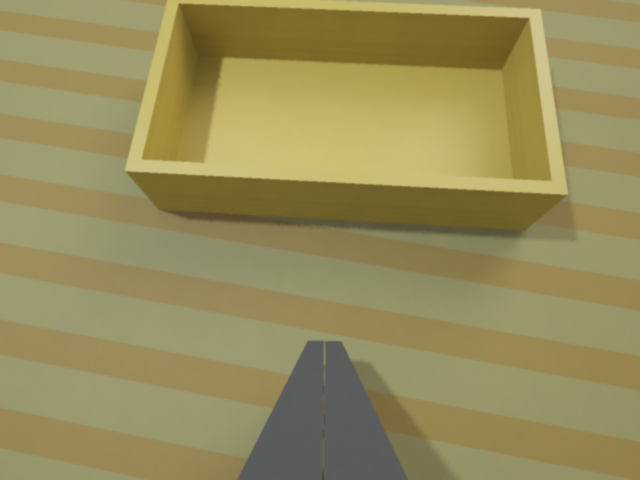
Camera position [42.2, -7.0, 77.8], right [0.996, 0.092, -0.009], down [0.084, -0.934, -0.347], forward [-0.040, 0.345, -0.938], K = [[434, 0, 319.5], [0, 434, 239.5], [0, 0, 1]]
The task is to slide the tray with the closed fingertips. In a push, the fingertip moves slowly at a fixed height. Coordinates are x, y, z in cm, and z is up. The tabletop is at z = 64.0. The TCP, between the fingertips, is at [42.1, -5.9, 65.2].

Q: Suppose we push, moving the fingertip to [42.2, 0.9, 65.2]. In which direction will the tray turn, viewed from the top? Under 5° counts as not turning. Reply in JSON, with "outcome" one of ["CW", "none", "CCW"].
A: {"outcome": "none"}
